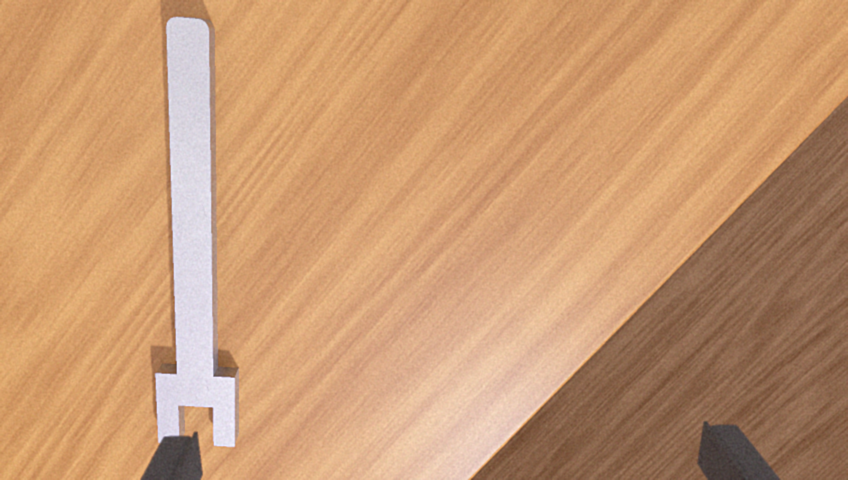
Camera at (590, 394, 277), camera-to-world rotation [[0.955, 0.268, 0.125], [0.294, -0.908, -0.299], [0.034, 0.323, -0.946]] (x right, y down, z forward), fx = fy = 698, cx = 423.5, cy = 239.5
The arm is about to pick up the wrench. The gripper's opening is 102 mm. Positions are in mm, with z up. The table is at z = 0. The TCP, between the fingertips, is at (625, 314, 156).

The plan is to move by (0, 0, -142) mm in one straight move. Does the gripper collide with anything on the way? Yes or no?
No

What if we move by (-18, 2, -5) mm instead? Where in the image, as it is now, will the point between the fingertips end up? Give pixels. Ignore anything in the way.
(373, 404)

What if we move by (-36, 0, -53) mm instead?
(313, 297)

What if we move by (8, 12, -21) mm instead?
(497, 356)

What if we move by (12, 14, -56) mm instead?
(494, 294)

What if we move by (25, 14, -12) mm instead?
(576, 389)

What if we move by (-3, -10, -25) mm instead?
(419, 417)

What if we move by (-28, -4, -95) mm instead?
(346, 264)
